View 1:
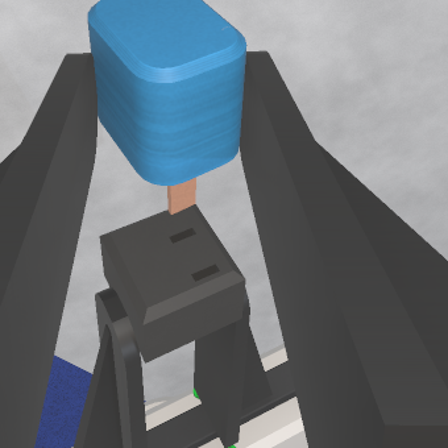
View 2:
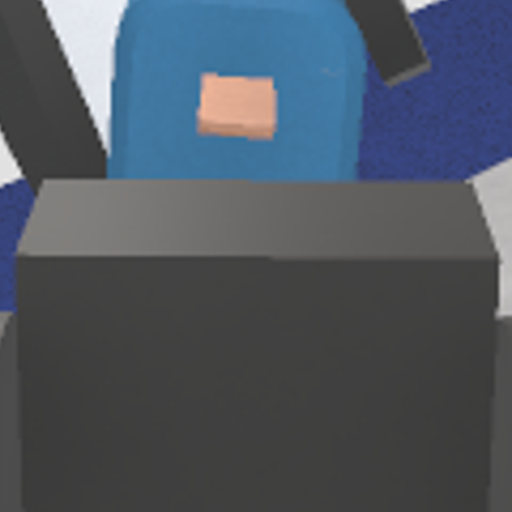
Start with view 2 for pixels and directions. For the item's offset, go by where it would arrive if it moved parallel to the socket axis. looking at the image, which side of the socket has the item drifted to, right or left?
left
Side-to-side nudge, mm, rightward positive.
8 mm
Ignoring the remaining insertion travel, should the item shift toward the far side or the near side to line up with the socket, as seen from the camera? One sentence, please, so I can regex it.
It should shift toward the far side.
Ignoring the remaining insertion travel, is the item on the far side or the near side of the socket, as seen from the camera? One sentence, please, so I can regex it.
It is on the near side.
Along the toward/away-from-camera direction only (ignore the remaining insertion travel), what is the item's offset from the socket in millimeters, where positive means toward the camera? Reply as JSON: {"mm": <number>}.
{"mm": 1}
